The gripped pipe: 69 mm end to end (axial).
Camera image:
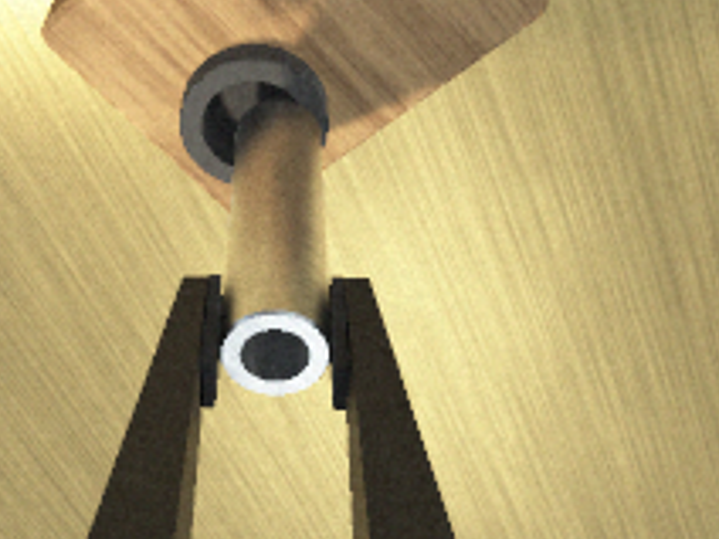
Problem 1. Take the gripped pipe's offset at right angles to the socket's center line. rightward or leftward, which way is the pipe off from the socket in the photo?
rightward
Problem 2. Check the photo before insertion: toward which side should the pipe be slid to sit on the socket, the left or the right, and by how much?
The left, 6 mm
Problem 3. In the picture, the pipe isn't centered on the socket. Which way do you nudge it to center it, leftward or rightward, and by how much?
Leftward, 6 mm
